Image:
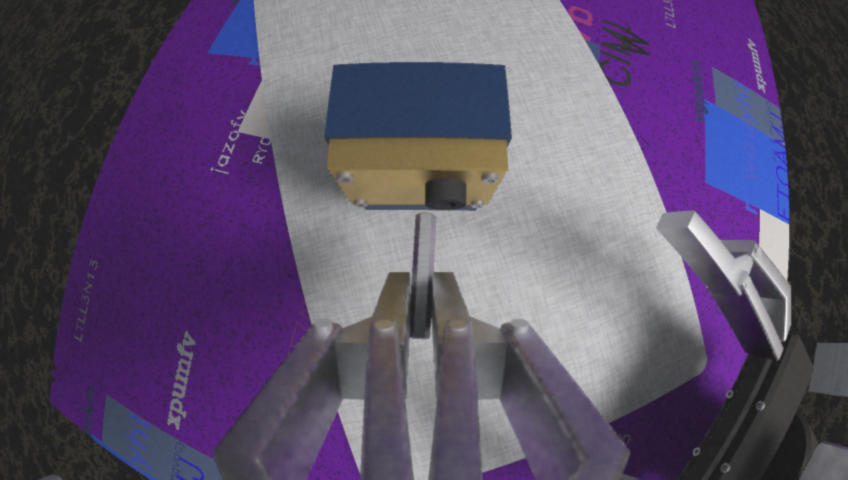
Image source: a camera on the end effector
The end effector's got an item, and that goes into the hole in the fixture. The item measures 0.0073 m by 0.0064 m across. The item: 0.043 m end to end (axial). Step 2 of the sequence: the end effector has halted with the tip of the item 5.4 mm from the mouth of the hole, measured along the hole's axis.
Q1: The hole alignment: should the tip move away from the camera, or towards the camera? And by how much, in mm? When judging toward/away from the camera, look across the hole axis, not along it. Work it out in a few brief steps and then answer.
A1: Tip at (426, 214), hole at (445, 205)
Gap along the axis ≈ 5.4 mm
Pushed straight in, it lands at (426, 199)
Its miss has a component of 5.6 px towards the camera
Scale that way ≈ 0.76 px/mm
Offset = 5.6 / 0.76 = 7.4 mm
=> away, 7.4 mm
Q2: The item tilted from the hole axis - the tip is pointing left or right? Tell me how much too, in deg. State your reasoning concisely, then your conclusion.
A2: Tip at (426, 214)
30 mm back along its center line: (421, 301)
If it were straight, that would be at (425, 301)
The difference has a component of 4.0 px left
At about 2.98 px/mm, that's 4.0 / 2.98 = 1.3 mm
Its tail end leans asin(1.3 / 30) = 2° that way, so its tip points right
=> right, 2°
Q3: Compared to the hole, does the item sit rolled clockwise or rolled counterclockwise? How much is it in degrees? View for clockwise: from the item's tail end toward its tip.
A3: clockwise, 1°
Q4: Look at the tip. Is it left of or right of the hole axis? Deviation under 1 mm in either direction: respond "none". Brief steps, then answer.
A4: Tip at (426, 214), hole at (445, 205)
Gap along the axis ≈ 5.4 mm
Pushed straight in, it lands at (426, 199)
Its miss has a component of 19.6 px left
Scale that way ≈ 2.78 px/mm
Offset = 19.6 / 2.78 = 7.1 mm
=> left
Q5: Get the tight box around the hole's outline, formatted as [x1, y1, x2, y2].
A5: [435, 202, 456, 207]
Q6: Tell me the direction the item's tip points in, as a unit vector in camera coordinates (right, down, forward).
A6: [0.06, -0.98, 0.19]
